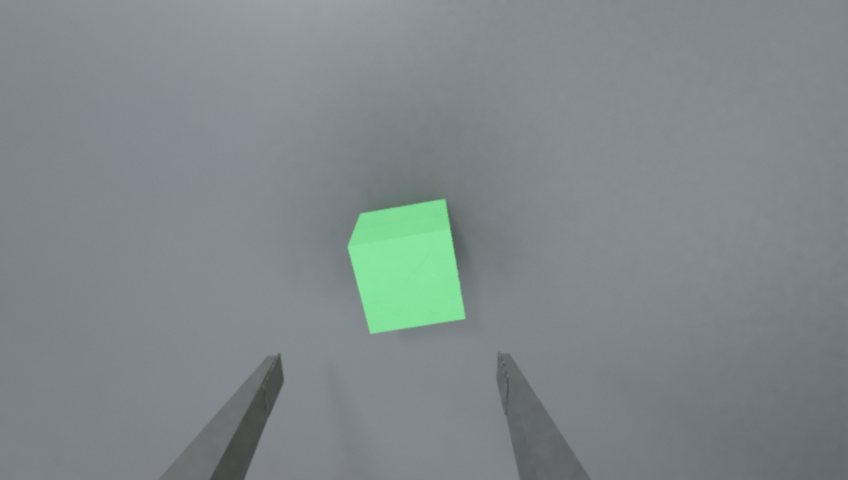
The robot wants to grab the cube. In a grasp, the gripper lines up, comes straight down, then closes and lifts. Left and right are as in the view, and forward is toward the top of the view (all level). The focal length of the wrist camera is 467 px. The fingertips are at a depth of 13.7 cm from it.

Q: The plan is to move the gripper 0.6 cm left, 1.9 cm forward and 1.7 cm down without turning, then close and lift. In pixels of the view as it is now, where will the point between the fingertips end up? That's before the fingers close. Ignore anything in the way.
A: (371, 280)

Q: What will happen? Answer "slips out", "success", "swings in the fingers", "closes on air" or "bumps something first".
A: success

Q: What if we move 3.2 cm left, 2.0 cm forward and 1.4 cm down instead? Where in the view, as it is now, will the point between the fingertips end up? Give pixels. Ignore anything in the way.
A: (284, 282)
